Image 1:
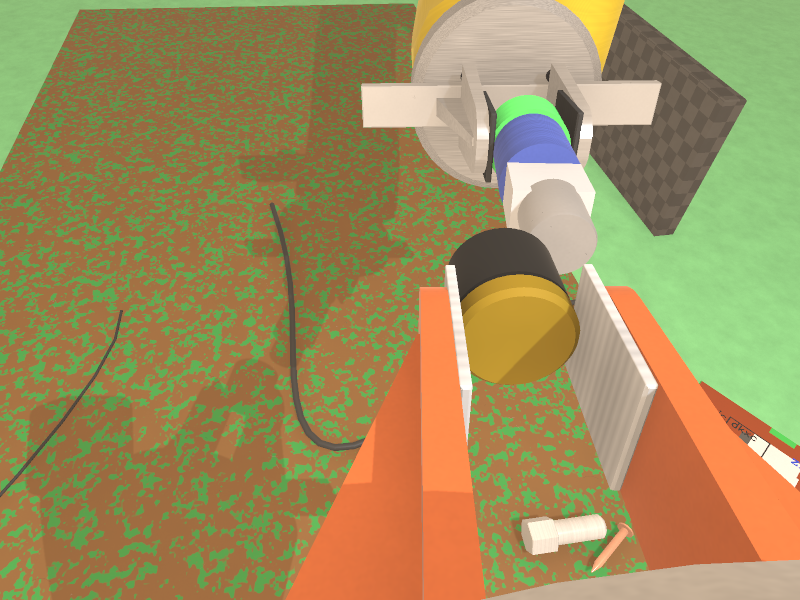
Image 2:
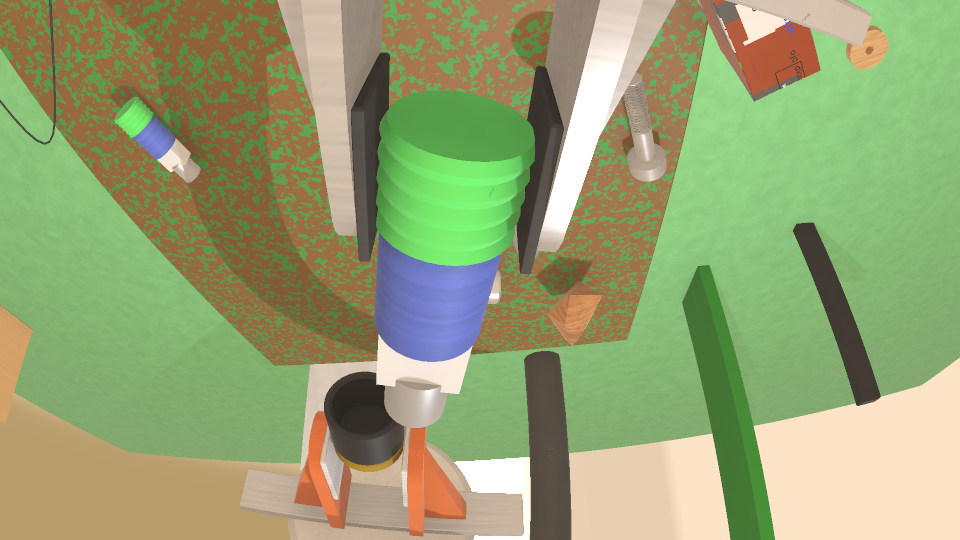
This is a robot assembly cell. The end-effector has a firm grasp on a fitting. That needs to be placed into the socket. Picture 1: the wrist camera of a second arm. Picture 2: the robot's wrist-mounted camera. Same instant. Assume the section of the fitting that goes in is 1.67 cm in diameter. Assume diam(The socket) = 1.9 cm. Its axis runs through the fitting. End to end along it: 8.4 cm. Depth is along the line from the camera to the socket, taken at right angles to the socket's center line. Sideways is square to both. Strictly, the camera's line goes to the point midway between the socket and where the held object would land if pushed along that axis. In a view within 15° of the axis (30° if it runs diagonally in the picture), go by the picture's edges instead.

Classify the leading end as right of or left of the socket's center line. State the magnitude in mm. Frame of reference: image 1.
15 mm right
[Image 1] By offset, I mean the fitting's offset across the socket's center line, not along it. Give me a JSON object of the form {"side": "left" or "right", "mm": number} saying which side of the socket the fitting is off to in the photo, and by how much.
{"side": "right", "mm": 15}
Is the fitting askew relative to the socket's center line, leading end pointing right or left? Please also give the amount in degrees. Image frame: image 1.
4° left
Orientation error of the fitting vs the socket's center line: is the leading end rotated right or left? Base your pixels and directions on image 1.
left
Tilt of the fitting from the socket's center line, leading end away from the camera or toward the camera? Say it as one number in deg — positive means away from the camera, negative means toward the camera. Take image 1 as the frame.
-2
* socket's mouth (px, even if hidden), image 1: (498, 274)
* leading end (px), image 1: (560, 245)
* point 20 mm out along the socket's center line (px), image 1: (487, 232)
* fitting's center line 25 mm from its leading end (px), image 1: (546, 200)
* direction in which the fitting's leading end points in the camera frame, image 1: [-0.08, 0.57, -0.82]
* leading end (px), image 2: (414, 403)
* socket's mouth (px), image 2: (363, 403)
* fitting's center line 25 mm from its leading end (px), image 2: (422, 348)
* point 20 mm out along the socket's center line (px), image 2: (357, 363)
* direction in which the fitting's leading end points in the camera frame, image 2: [-0.18, 0.72, 0.67]
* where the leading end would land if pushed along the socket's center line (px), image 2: (414, 416)
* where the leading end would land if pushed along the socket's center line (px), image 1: (569, 262)
